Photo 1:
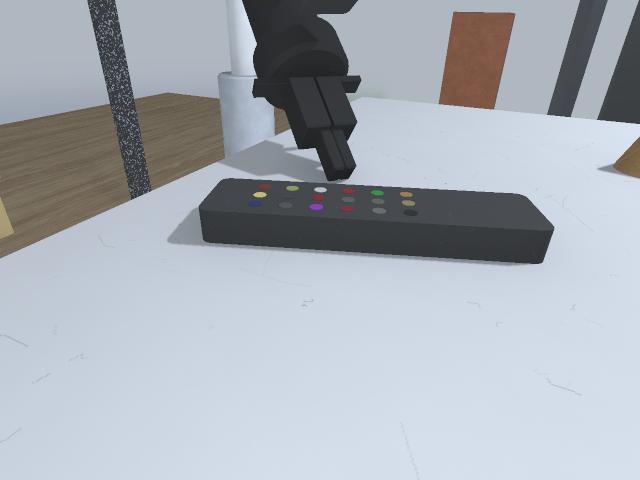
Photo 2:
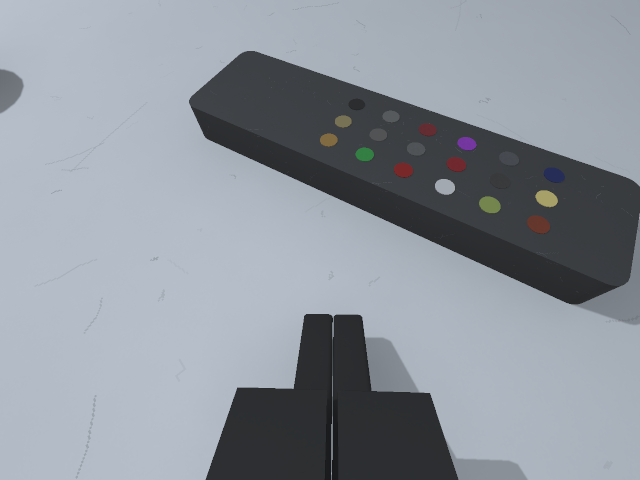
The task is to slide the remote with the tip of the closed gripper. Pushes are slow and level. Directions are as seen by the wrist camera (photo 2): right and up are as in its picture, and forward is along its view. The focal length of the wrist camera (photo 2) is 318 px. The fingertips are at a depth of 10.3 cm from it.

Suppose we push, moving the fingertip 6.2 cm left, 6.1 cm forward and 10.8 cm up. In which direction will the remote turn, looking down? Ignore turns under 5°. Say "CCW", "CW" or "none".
CW
